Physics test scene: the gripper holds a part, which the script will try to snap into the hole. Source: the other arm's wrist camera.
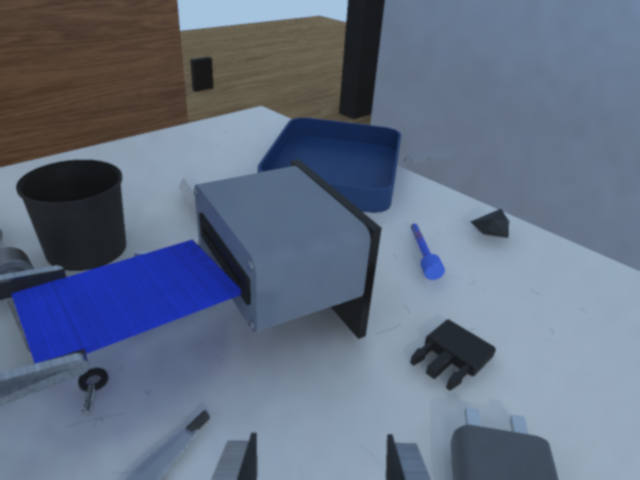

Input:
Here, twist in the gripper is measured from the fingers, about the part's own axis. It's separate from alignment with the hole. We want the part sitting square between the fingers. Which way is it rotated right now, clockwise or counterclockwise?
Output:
Right now it's rotated counterclockwise, by 4°.
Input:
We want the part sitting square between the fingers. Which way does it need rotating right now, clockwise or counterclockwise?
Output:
It needs rotating clockwise, by 4°.
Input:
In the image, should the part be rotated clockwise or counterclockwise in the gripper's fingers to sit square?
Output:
clockwise
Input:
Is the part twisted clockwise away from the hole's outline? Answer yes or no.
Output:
No
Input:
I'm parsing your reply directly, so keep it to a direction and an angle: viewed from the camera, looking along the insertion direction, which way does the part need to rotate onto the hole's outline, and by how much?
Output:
clockwise 3°
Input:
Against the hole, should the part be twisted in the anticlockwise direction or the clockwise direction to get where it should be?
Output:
clockwise
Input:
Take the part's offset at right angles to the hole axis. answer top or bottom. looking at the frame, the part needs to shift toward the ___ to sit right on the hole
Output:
top
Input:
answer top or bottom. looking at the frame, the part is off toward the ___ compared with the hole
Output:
bottom
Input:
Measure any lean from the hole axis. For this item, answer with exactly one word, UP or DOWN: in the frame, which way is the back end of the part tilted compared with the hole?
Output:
DOWN
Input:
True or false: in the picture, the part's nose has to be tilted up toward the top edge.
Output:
False
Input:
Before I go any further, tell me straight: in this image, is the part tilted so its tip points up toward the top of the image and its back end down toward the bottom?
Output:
Yes
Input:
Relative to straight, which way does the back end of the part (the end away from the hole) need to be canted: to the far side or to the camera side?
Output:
Far side
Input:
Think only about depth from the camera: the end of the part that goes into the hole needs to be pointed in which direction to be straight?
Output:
Toward the camera
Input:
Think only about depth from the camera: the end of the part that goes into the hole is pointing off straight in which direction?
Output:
Away from the camera
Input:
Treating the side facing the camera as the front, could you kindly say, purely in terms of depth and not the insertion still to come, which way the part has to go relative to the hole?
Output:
Toward the front
